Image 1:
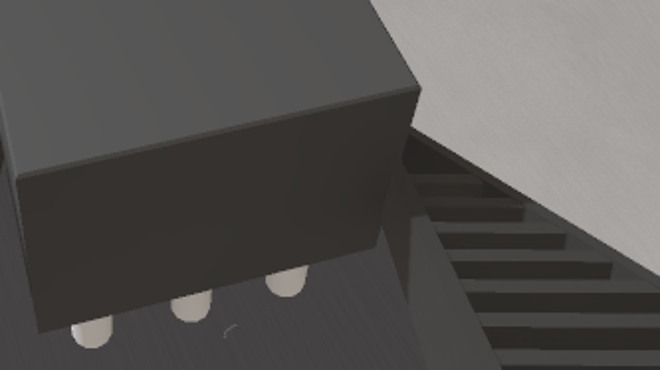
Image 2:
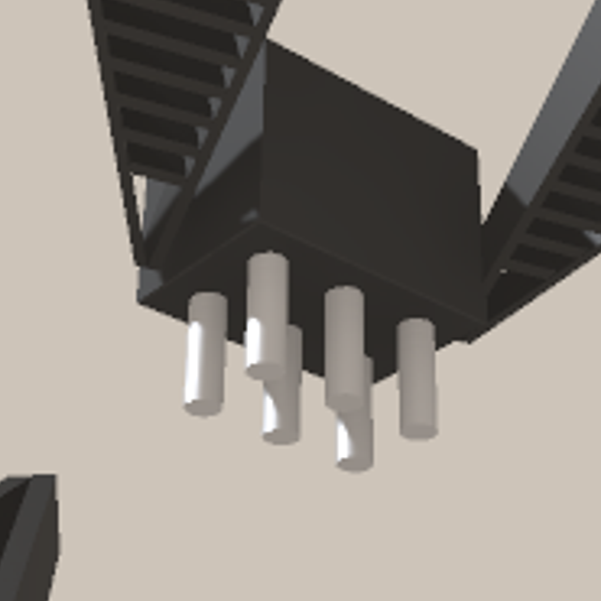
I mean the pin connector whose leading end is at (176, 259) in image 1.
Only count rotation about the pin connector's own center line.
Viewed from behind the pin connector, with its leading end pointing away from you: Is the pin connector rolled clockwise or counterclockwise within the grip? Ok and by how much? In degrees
16° counterclockwise
